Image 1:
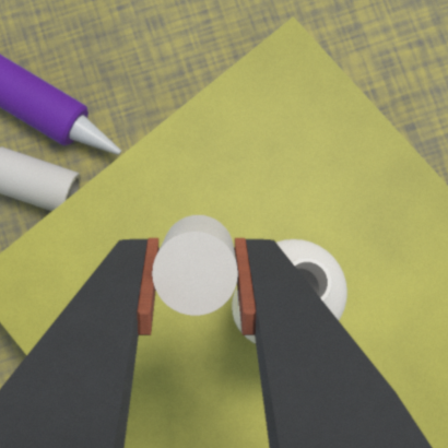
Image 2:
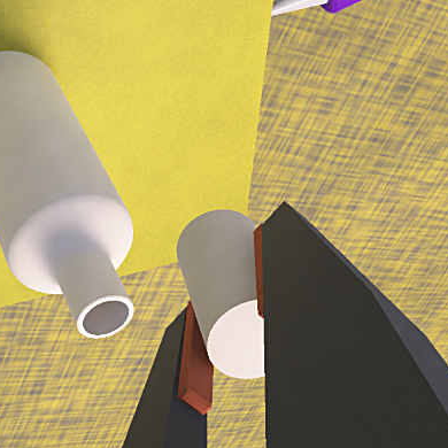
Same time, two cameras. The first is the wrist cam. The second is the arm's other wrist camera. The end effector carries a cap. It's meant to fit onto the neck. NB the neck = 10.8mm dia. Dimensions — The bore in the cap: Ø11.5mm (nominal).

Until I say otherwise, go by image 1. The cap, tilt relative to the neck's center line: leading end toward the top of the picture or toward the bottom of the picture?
Up

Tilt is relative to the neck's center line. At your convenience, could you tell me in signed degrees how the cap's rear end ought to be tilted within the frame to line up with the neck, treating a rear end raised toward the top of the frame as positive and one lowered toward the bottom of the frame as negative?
+17°

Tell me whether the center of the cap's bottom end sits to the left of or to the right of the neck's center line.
Left

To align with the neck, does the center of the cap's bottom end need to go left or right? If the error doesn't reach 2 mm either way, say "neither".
Right

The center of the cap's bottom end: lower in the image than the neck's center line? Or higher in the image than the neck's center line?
Higher

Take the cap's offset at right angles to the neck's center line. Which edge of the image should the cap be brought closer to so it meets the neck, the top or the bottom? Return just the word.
bottom

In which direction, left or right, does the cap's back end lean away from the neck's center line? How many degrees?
1° left

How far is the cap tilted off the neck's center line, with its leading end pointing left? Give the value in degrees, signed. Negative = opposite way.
-1

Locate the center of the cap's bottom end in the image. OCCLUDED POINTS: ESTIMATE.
[198, 249]

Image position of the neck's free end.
[307, 282]

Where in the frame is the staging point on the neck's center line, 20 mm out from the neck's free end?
[322, 270]

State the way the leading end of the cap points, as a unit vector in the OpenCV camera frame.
[0.02, -0.15, 0.99]

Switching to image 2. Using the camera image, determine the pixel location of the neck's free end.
[106, 318]

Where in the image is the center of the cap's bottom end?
[218, 245]

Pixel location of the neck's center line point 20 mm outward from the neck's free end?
[144, 401]

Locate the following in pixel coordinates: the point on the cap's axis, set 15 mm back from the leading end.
[237, 293]

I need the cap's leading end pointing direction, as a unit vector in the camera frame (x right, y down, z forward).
[-0.22, -0.54, 0.81]

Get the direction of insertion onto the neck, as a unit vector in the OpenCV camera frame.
[-0.42, -0.67, 0.62]

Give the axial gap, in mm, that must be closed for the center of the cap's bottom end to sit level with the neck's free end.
2.3 mm

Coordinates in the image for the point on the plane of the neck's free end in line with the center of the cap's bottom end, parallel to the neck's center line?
[212, 237]

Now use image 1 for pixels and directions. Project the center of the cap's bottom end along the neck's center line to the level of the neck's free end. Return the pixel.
[198, 251]

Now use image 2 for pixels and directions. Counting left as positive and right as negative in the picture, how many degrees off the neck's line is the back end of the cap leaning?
7°
